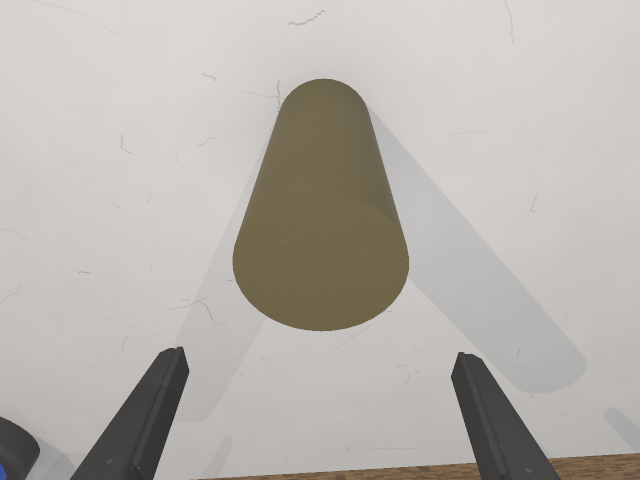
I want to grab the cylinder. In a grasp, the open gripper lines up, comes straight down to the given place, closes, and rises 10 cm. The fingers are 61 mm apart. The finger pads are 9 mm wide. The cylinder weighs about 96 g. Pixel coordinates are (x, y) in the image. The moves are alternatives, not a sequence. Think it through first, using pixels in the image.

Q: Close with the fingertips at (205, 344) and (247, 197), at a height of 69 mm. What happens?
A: Way in: a finger hits the cylinder at (233, 252).
Answer: A finger hits the cylinder on the way in.

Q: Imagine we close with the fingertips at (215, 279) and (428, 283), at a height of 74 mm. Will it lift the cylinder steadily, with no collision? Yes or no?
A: Way in: clear.
The fingers overlap it by 19 mm from their tips.
They meet a corner or a slope.
That's too steep for friction to hold.
Answer: No
